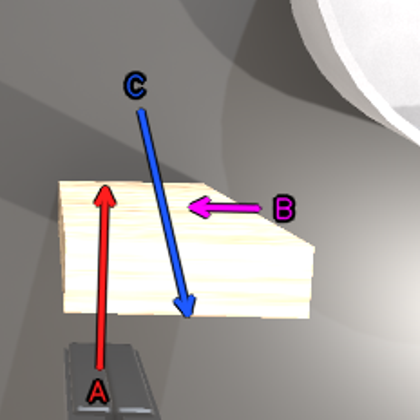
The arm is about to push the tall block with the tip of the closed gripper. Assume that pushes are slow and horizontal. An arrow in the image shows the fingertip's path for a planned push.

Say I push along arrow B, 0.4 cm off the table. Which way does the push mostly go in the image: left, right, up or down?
left

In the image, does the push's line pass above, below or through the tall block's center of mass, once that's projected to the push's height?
Through it

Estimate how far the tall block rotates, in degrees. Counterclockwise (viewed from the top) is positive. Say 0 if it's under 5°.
0
